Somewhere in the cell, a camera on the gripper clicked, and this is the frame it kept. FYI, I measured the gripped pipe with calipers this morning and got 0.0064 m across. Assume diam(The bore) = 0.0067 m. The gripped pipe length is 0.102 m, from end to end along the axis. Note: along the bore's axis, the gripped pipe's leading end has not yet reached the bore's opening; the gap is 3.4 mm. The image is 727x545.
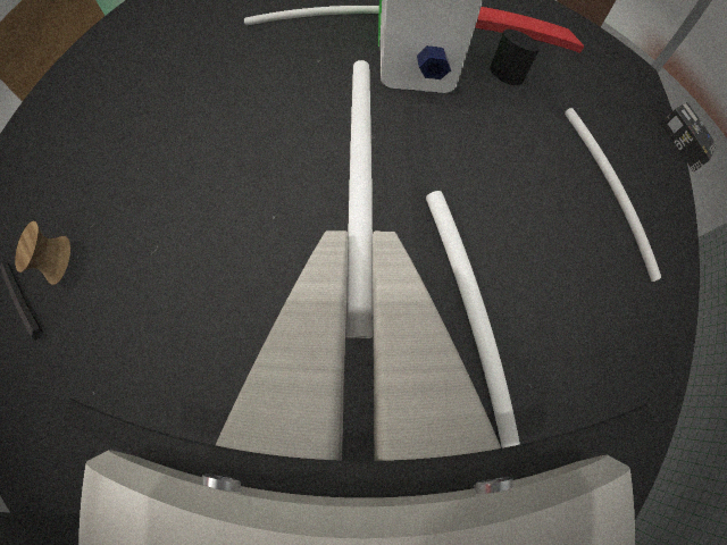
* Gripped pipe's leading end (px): (361, 66)
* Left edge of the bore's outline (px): (427, 69)
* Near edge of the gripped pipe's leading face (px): (360, 60)
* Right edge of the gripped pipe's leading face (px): (369, 65)
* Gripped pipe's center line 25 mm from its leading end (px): (361, 105)
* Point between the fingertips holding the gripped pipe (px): (360, 245)
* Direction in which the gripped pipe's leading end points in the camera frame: [0.01, -0.96, 0.28]
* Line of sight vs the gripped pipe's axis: 35°
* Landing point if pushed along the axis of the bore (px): (361, 62)

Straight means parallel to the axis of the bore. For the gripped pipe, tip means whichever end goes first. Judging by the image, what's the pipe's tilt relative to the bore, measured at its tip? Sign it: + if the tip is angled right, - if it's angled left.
-2°

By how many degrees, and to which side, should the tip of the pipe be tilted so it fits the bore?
2° to the right

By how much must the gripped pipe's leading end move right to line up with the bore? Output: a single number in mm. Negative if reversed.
+30

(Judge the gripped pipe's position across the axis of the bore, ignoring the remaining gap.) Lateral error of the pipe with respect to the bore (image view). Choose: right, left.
Left

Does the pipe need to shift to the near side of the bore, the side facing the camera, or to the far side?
far

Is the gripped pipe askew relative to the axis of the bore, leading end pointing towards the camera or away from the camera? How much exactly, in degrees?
0°
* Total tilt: 2°
